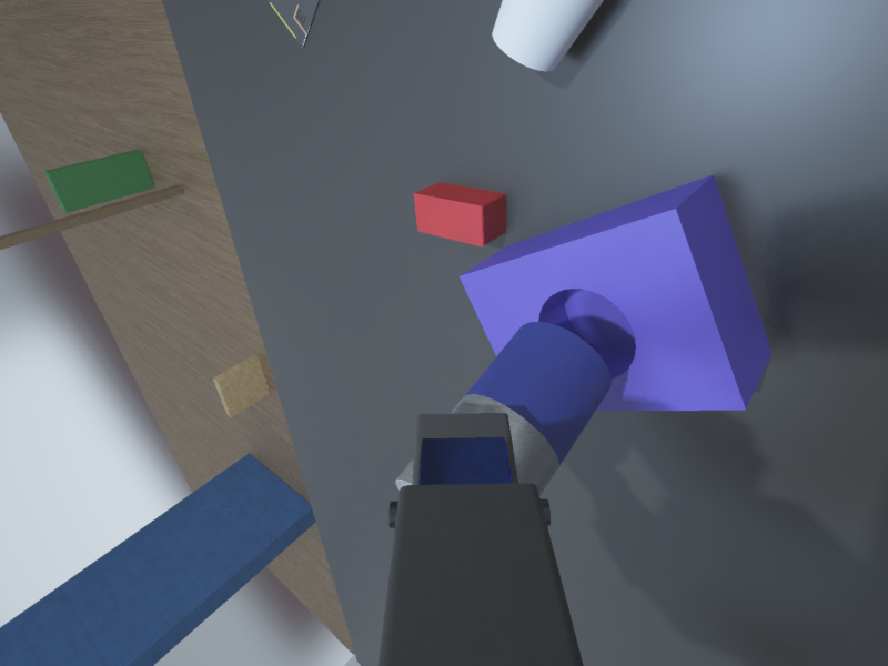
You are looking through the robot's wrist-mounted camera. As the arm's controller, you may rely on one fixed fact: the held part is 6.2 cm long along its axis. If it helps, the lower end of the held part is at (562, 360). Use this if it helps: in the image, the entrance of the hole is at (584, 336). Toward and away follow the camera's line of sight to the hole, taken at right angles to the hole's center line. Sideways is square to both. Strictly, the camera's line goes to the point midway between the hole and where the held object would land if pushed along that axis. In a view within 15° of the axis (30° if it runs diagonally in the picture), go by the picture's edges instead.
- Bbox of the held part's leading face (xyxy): [517, 320, 611, 397]
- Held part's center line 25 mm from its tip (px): (518, 419)
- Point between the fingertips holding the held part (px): (462, 482)
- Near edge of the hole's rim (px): (614, 304)
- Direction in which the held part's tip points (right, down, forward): [0.61, -0.67, 0.42]
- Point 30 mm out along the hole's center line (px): (537, 383)
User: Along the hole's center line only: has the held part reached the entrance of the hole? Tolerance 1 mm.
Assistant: No
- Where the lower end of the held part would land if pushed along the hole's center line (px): (584, 337)
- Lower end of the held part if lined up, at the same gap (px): (561, 358)
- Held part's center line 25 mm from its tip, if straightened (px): (518, 404)
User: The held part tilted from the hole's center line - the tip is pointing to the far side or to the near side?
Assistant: Near side
